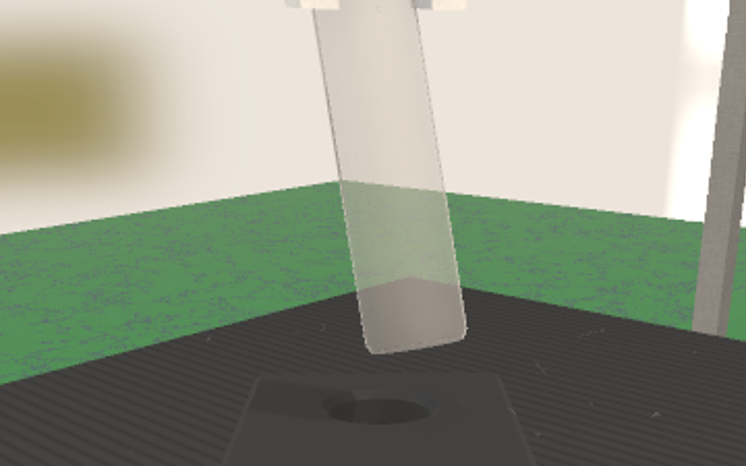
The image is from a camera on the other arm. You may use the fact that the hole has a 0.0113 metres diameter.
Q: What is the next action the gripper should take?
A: Swing the grasped vial's tail end 9 degrees right and 17 degrees towards the camera, pivoting on its tip. Move the grasped vial 4 mm left and 2 mm away from the camera. Then guide it straight in.
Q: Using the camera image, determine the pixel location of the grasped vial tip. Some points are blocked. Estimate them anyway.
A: (417, 346)
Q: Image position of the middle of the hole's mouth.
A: (379, 405)
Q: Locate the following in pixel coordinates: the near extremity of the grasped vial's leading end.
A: (416, 343)
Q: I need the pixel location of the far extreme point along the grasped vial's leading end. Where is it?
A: (418, 348)
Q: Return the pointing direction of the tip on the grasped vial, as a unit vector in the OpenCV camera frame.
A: [0.16, 0.99, 0.03]
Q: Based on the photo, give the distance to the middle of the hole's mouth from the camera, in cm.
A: 11.1 cm
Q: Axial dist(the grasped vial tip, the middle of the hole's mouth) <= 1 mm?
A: no
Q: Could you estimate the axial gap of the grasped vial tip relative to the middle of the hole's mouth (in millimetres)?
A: 7 mm
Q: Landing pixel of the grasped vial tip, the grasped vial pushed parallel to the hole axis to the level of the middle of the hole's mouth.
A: (417, 412)
